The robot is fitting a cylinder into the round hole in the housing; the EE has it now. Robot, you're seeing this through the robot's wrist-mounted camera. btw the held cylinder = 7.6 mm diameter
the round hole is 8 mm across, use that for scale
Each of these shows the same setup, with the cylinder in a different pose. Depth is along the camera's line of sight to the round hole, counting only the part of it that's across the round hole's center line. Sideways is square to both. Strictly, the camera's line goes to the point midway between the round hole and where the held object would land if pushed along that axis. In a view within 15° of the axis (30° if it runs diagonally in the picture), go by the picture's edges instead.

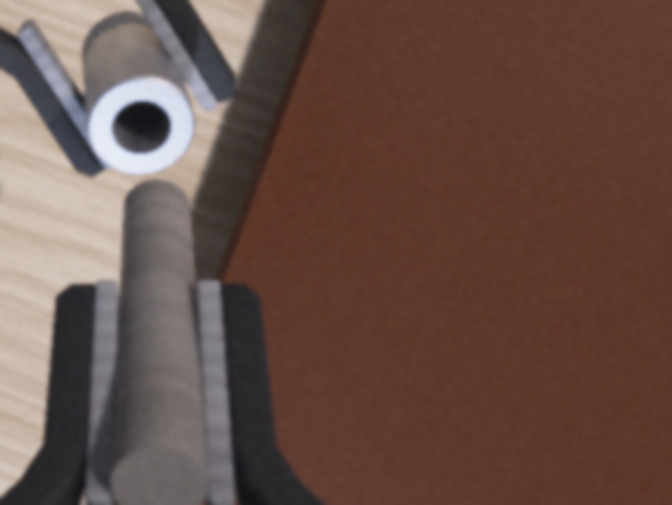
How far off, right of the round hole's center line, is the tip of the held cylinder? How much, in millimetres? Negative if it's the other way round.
0.0

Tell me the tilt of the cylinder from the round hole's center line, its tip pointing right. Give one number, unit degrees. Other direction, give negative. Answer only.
5

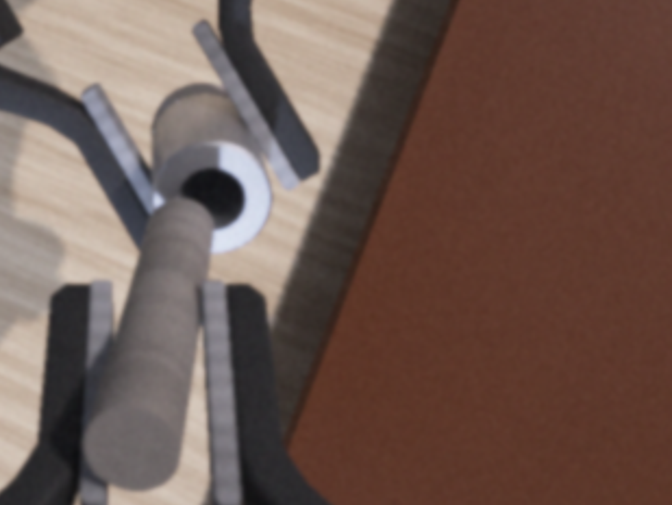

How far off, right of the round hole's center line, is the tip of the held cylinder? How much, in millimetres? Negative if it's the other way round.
-3.8

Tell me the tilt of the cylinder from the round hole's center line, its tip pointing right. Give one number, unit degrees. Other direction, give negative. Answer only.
7

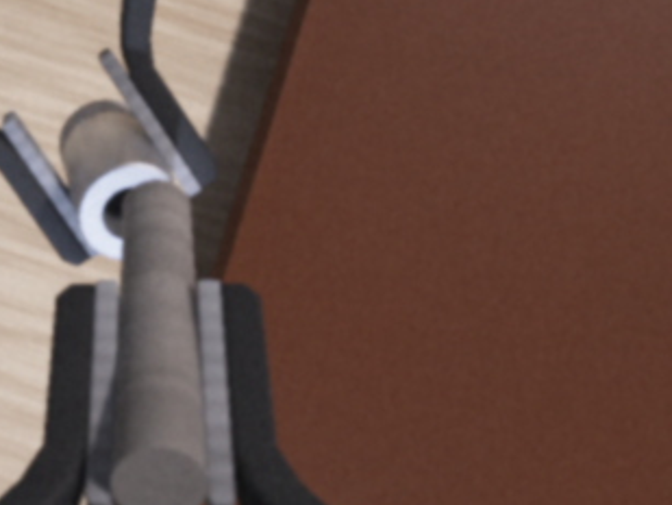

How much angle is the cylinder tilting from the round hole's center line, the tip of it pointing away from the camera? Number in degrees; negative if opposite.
-1

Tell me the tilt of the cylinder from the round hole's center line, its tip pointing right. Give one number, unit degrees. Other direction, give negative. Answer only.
11

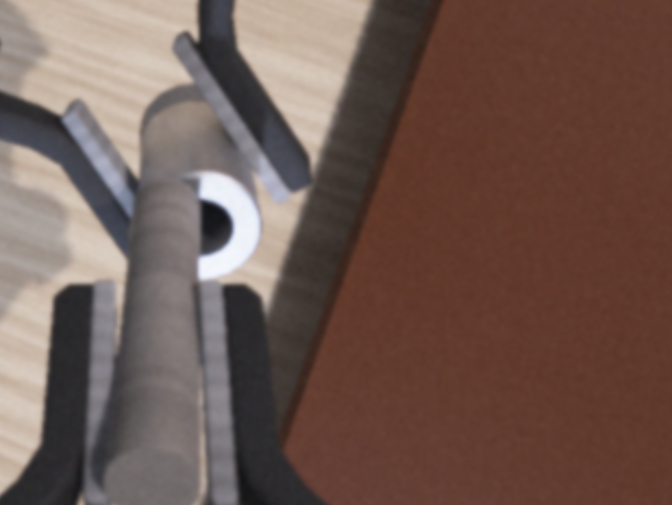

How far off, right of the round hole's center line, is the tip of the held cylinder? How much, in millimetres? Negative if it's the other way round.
-3.7

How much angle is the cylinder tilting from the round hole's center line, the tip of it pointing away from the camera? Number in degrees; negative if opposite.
0

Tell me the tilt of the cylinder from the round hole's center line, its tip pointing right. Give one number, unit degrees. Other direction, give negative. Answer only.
2

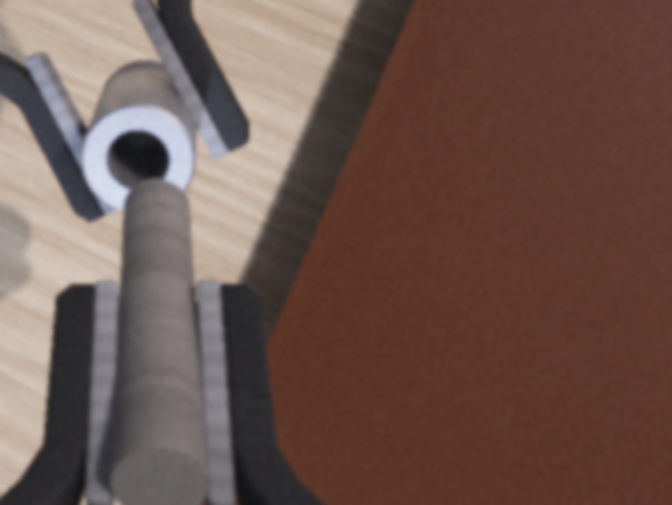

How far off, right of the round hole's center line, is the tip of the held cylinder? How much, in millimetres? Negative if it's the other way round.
3.0

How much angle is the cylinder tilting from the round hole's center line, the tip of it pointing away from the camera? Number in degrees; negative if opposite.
-10

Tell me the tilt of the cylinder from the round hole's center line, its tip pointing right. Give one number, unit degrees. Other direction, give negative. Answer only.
-4

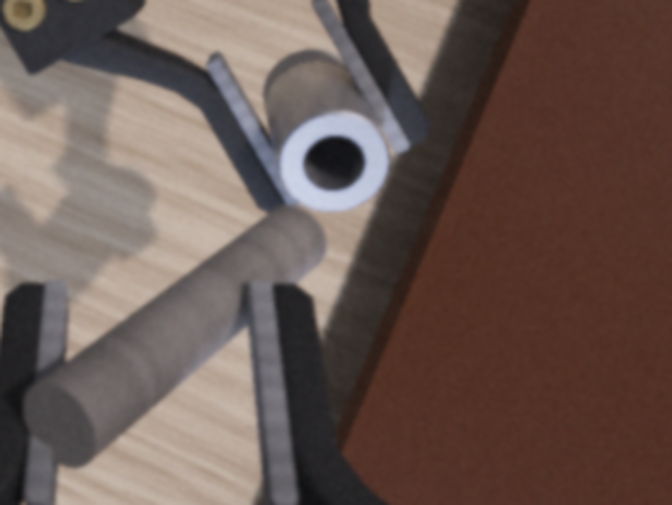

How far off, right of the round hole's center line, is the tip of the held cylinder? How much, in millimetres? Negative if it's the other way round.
-6.6

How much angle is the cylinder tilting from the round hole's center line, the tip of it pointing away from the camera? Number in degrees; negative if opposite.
13

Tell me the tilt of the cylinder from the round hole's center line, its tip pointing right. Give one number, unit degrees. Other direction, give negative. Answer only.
31

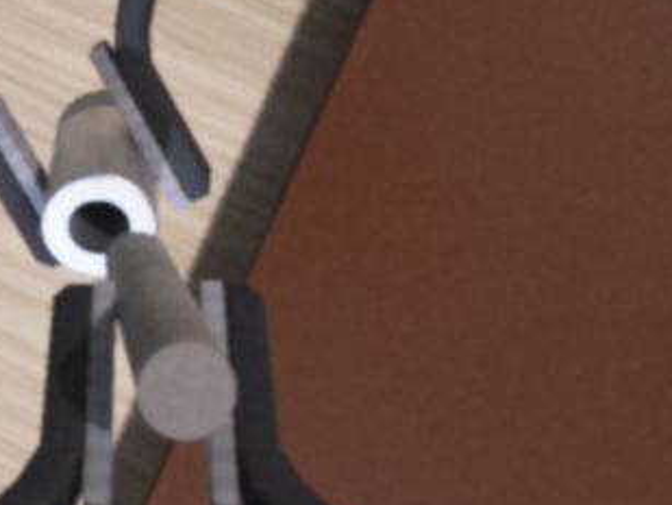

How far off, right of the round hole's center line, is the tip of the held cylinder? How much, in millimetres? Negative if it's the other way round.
4.6

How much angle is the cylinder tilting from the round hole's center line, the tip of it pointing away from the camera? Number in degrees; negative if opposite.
21

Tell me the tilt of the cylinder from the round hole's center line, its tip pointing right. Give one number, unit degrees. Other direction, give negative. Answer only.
-5

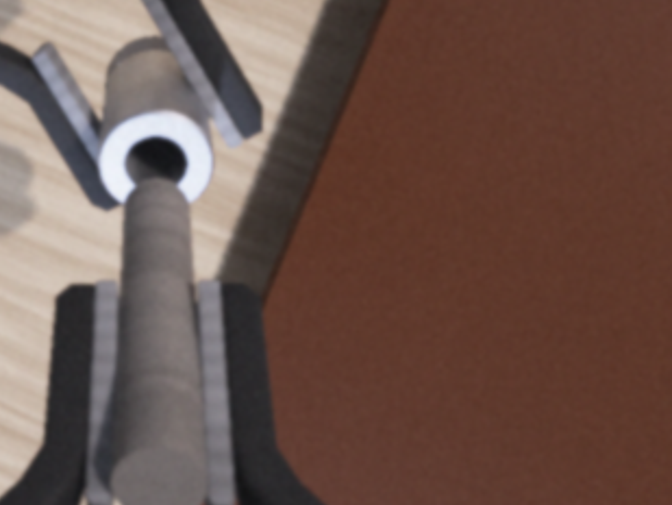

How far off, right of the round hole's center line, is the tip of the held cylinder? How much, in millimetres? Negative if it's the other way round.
0.0

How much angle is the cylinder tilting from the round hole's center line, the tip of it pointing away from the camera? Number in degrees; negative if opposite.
0

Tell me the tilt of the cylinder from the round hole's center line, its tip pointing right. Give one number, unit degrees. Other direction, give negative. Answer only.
0
